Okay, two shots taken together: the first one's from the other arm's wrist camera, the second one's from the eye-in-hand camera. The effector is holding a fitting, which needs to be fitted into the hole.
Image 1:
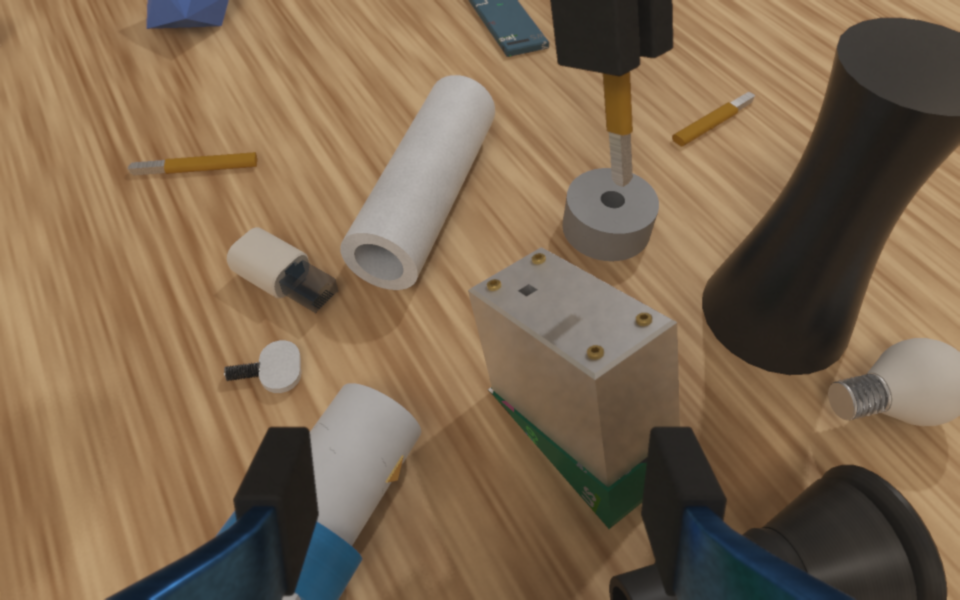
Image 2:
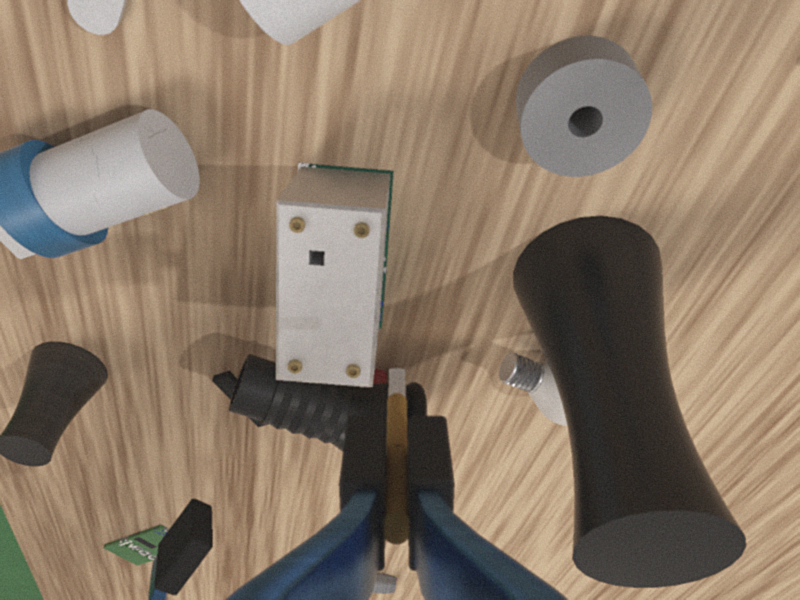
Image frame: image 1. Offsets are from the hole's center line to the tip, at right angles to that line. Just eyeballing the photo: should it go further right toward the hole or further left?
It should go further left.

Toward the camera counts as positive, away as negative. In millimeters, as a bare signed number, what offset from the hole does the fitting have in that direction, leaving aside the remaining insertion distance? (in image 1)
-1.2

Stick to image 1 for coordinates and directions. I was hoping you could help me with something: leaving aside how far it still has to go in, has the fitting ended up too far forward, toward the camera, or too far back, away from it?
back
